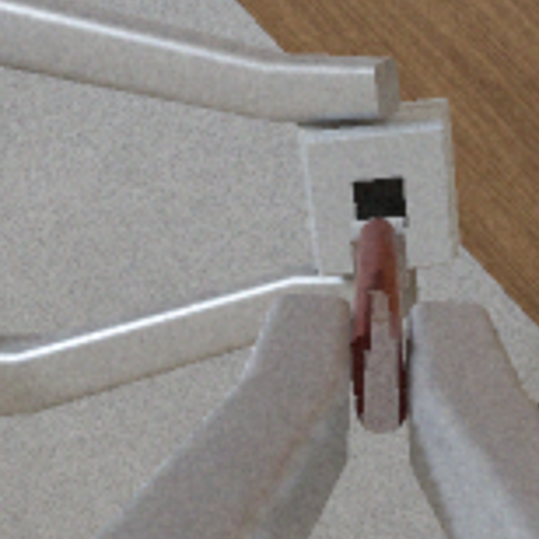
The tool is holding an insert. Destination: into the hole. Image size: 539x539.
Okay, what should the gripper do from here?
It's lined up and straight, so slide it straight in.
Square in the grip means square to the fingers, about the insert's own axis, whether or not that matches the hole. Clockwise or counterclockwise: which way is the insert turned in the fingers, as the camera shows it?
counterclockwise
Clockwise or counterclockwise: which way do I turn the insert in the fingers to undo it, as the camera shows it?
clockwise
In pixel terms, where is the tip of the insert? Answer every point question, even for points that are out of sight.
[380, 243]
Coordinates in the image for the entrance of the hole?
[380, 204]
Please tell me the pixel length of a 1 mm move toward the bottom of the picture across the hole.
6.4
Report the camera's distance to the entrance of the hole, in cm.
19.6 cm
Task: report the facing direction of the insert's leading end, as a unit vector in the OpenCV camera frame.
[0.01, -0.36, 0.93]
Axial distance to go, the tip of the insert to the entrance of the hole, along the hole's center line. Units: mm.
Can't tell exactly when looking along the axis: roughly 19 to 40 mm. A side view would help.
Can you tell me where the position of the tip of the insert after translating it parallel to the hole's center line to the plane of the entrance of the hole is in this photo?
[380, 206]
